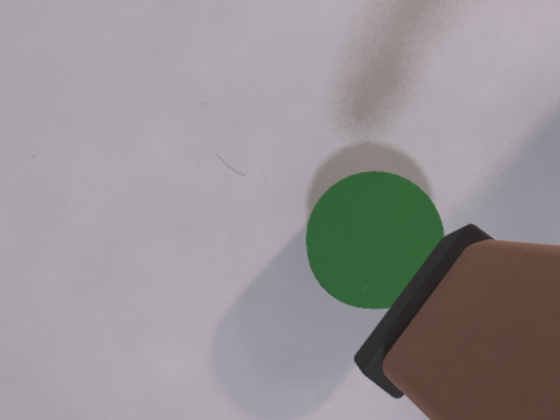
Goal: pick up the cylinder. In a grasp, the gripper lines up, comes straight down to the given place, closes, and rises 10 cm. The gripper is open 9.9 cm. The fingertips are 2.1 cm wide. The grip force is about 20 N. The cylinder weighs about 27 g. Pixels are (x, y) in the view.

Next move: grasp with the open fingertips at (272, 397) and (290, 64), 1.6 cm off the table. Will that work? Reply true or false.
false
